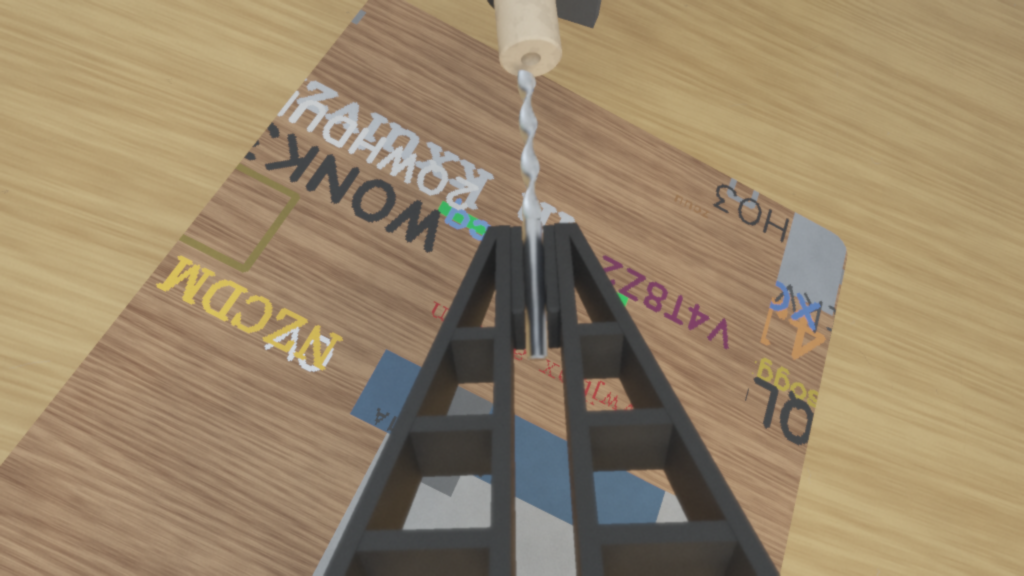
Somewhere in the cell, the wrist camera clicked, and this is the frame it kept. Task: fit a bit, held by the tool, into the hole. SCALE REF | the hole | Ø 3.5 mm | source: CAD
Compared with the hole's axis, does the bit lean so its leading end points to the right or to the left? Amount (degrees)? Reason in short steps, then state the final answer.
Leading end at (526, 73)
30 mm back along its center line: (532, 242)
If it were straight, that would be at (544, 239)
The difference has a component of 11.7 px to the left
At about 6.58 px/mm, that's 11.7 / 6.58 = 1.8 mm
Its rear end leans asin(1.8 / 30) = 3° that way, so its leading end points to the right
So: Right, 3°
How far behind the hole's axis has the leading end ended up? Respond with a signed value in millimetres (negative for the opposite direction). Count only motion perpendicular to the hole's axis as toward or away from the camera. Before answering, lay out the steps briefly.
Leading end at (526, 73), hole at (530, 59)
Gap along the axis ≈ 4.3 mm
Pushed straight in, it lands at (523, 52)
Its miss has a component of 7.3 px toward the viewer
Scale that way ≈ 3.81 px/mm
Offset = 7.3 / 3.81 = 1.9 mm
So: -1.9
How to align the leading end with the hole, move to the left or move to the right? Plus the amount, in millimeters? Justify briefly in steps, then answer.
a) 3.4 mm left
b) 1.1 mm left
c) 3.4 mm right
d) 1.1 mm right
Leading end at (526, 73), hole at (530, 59)
Gap along the axis ≈ 4.3 mm
Pushed straight in, it lands at (523, 52)
Its miss has a component of 6.3 px to the left
Scale that way ≈ 5.92 px/mm
Offset = 6.3 / 5.92 = 1.1 mm
So: d
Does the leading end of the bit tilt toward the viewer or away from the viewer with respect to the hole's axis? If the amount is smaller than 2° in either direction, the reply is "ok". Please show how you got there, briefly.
If it were straight, the bit would be seen about 54° from end-on
It's seen about 55° from end-on
Its rear end leans 55 - 54 = 1° away from the viewer, so its leading end points toward the viewer
So: ok
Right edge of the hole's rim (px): (541, 57)
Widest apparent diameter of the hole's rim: 20 px
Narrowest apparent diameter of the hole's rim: 13 px
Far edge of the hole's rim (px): (531, 65)
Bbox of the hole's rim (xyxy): [520, 52, 541, 65]
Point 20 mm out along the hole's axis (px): (542, 162)
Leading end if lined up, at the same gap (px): (533, 80)
